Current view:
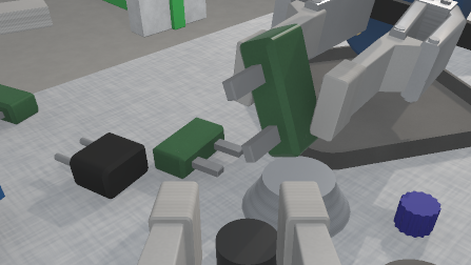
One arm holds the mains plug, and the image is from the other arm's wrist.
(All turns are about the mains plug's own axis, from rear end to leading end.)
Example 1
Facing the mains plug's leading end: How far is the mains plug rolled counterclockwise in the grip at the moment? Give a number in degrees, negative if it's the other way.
28
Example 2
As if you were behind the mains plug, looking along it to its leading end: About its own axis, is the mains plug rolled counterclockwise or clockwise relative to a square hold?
clockwise
